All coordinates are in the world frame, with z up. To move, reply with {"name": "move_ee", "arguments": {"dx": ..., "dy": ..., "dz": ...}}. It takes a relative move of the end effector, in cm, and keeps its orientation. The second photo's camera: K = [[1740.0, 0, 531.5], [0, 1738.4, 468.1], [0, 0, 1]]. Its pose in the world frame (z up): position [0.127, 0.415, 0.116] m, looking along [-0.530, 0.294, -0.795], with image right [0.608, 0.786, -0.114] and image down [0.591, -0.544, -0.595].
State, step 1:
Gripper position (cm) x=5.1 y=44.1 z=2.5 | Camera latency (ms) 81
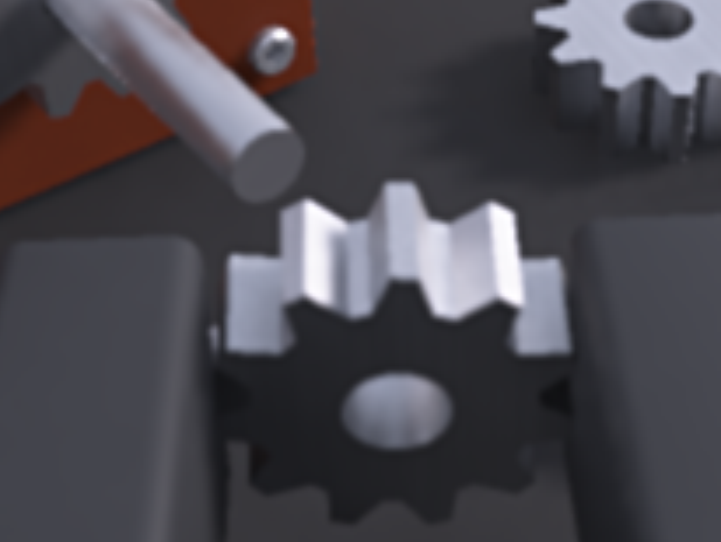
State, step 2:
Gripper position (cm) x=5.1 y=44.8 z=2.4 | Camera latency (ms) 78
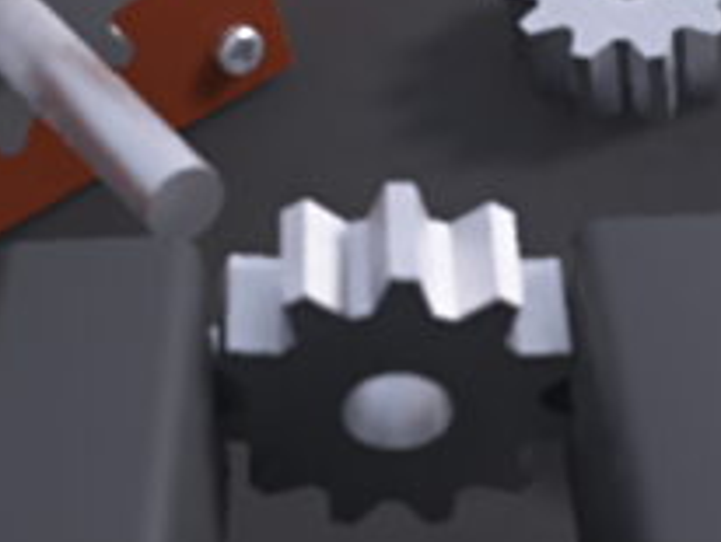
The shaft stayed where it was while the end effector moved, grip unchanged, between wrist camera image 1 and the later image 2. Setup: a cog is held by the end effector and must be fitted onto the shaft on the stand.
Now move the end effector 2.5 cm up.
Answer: {"name": "move_ee", "arguments": {"dx": 0.0, "dy": 0.0, "dz": 2.5}}
